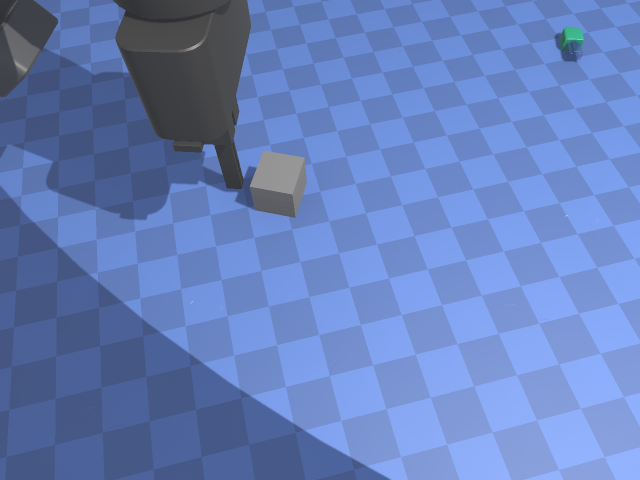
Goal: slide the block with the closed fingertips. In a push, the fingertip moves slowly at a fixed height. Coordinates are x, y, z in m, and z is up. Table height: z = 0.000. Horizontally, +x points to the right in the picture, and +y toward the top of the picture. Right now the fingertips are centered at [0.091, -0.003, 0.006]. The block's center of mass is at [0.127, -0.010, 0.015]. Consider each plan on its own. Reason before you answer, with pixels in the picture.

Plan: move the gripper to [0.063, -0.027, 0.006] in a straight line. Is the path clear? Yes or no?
Path of the gripper's tip: [235, 184] to [195, 210]
Height above the table: 0.006 m to 0.006 m
Nothing is in the way.
Answer: Yes

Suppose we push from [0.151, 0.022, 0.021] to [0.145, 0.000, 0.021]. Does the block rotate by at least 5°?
Center of mass: [279, 184]
Path: [311, 146] to [303, 168]
Looking along the push, its line passes 0.016 m left of the center of mass.
Pushing on the left turns it clockwise.
Answer: Yes.

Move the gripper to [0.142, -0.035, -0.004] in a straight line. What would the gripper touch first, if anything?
Path of the gripper's tip: [235, 184] to [300, 225]
Height above the table: 0.006 m to -0.004 m
After 0.015 m, a finger hits the block at [255, 187].
Answer: The block

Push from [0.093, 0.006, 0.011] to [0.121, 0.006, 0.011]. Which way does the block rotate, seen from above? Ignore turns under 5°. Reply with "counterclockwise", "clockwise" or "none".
Center of mass: [279, 184]
Path: [238, 171] to [273, 170]
Looking along the push, its line passes 0.017 m left of the center of mass.
Pushing on the left turns it clockwise.
Answer: clockwise

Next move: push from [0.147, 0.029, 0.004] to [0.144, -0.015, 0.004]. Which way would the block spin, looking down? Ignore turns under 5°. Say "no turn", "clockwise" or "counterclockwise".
Center of mass: [279, 184]
Path: [308, 152] to [302, 197]
Looking along the push, its line passes 0.017 m left of the center of mass.
Pushing on the left turns it clockwise.
Answer: clockwise
